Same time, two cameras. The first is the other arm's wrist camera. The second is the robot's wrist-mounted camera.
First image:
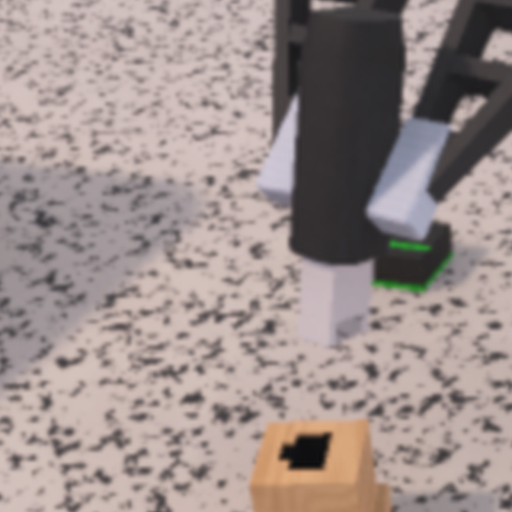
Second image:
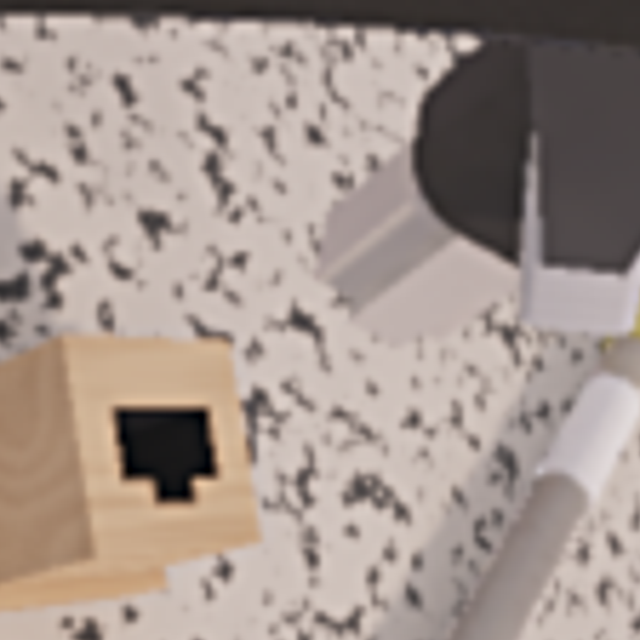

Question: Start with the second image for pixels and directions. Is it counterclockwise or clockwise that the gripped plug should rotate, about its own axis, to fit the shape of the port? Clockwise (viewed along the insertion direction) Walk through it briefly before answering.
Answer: Across its tip, its midline runs from (318, 247) to (440, 310)
Matched to the port, that would run from (321, 279) to (436, 279)
So it's rolled about 28° clockwise
=> counterclockwise

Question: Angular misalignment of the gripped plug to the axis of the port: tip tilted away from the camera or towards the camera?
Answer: away

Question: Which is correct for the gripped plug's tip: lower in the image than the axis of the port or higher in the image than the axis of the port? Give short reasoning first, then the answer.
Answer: Tip at (380, 279), port at (167, 442)
Gap along the axis ≈ 25.2 mm
Pushed straight in, it lands at (166, 361)
Its miss has a component of 76.4 px up in the image
Scale that way ≈ 11.28 px/mm
Offset = 76.4 / 11.28 = 6.8 mm
=> higher

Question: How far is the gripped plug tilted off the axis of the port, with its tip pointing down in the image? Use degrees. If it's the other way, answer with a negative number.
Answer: 12

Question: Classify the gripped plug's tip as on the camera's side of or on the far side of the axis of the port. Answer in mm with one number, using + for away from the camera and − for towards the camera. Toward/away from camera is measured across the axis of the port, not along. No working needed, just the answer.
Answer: 3.3

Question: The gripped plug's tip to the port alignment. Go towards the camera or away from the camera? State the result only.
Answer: towards
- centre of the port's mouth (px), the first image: (310, 451)
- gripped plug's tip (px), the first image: (332, 335)
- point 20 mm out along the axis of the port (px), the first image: (295, 358)
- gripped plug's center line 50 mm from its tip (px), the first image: (355, 42)
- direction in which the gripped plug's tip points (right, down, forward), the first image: [-0.09, 0.93, 0.36]
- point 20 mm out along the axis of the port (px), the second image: (334, 387)
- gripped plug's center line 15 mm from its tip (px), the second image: (502, 186)
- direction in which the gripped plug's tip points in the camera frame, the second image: [-0.55, 0.29, 0.78]
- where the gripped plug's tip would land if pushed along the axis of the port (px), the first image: (349, 455)

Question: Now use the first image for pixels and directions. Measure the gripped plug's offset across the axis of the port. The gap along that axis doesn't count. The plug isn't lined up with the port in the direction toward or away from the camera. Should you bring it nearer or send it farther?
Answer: Farther
